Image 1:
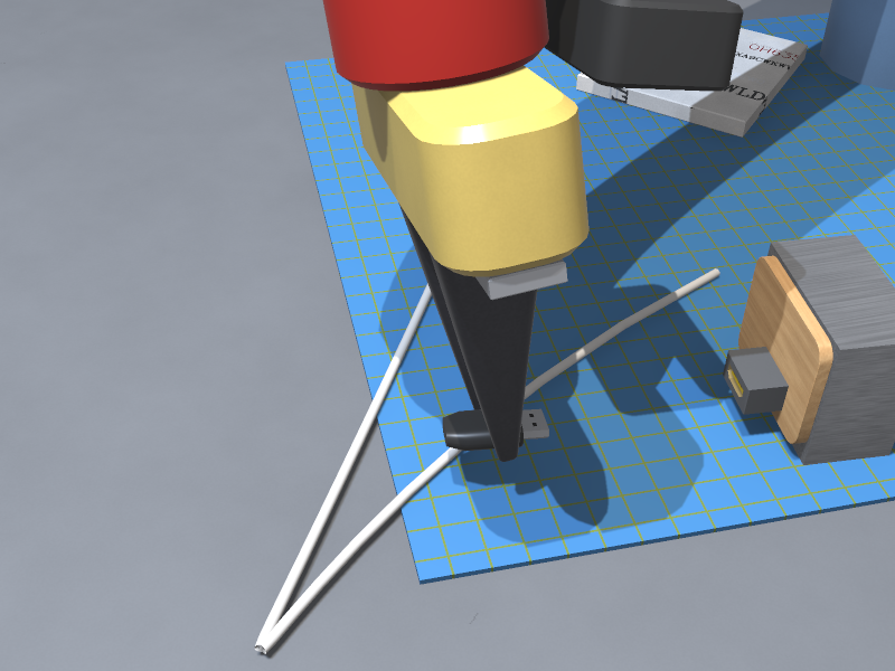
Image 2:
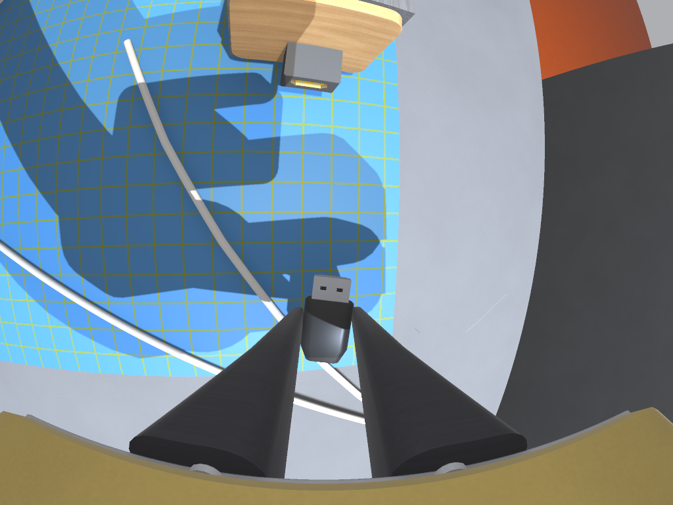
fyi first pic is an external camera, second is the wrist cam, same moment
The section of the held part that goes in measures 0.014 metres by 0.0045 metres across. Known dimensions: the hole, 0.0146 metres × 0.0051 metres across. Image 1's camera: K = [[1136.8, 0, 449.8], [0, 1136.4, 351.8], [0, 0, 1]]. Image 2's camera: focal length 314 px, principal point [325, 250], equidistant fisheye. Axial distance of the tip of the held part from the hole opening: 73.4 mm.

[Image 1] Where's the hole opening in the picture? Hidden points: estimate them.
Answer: [735, 382]
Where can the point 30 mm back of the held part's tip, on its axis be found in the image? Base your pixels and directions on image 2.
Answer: [323, 349]
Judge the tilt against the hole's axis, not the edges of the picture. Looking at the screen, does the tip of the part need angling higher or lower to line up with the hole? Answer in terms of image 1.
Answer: Higher
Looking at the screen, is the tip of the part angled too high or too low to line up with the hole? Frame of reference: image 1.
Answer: Too low
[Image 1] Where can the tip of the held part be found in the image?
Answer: [545, 424]
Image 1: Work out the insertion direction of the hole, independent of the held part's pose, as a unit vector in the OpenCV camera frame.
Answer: [0.99, -0.10, 0.13]
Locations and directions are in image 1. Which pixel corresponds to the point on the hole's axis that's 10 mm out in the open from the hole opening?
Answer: [708, 385]
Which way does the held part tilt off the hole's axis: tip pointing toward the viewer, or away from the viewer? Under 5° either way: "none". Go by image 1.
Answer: none
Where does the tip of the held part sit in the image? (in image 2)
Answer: [332, 276]
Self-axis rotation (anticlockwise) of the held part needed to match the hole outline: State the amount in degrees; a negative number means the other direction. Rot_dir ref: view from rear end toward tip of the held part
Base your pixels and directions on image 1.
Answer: -14
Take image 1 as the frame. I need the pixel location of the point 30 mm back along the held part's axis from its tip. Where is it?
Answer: [457, 431]
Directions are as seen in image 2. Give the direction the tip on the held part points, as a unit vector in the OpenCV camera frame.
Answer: [0.12, -0.99, -0.11]
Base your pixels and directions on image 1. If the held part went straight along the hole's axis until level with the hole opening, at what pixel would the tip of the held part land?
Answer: [750, 402]
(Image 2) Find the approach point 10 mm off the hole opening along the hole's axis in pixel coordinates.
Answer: [307, 107]
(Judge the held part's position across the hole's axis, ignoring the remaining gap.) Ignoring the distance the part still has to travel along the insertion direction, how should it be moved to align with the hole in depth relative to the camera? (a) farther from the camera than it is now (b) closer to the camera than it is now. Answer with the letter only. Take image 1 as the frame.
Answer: a
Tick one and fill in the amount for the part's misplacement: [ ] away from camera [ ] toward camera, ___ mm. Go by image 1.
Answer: Toward camera, 12.0 mm
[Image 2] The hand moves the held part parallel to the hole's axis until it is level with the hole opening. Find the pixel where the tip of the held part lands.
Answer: [346, 87]
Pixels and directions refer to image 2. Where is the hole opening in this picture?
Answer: [309, 84]
